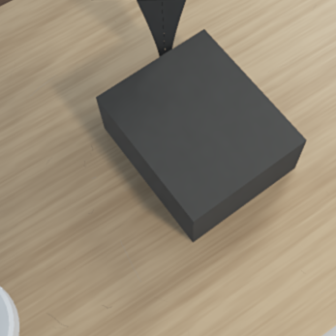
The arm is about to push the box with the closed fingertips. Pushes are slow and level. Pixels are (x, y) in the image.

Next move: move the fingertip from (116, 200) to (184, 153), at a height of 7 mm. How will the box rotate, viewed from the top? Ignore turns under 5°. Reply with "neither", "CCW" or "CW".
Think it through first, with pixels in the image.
In the image, it goes mostly right.
The center of mass is at (198, 133). Projected to the push's height, it's at (198, 144).
The push's line passes through the center of mass.
Pushing right, through the center of mass, slides it with almost no turn.
Answer: neither
